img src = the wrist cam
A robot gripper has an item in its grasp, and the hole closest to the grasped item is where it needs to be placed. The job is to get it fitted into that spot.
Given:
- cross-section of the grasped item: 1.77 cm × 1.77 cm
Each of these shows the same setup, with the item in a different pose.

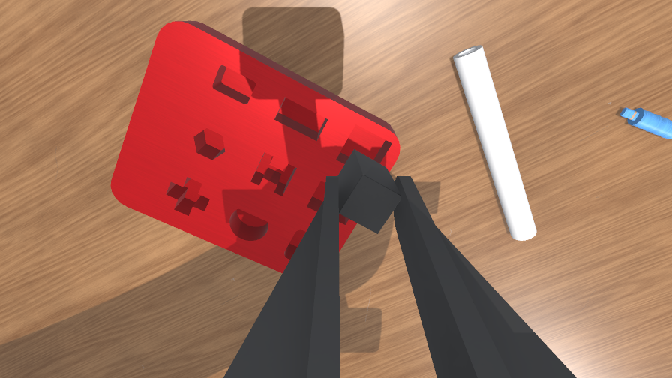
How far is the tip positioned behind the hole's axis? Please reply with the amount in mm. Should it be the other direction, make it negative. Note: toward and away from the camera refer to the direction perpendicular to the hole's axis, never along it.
2
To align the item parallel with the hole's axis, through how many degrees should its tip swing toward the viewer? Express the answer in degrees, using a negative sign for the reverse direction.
4
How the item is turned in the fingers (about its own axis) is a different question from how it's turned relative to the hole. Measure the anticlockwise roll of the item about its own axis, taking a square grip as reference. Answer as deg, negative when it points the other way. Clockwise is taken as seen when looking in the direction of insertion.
-30
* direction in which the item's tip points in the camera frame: [-0.04, -0.33, 0.94]

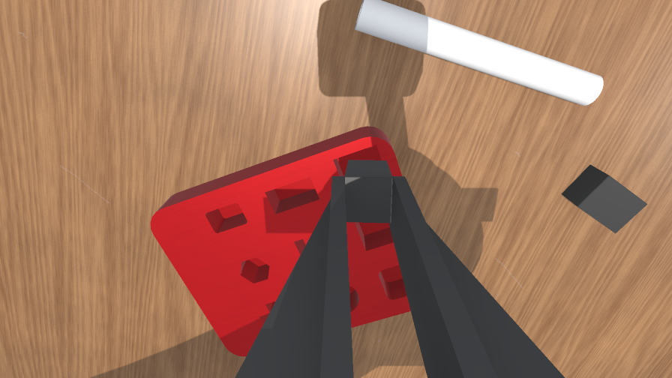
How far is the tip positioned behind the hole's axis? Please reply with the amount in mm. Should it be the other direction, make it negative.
1
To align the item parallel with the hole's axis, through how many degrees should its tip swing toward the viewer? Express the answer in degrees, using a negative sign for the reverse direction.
11
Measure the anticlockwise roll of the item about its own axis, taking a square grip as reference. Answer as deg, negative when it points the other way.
0
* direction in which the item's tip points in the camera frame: [0.07, -0.23, 0.97]
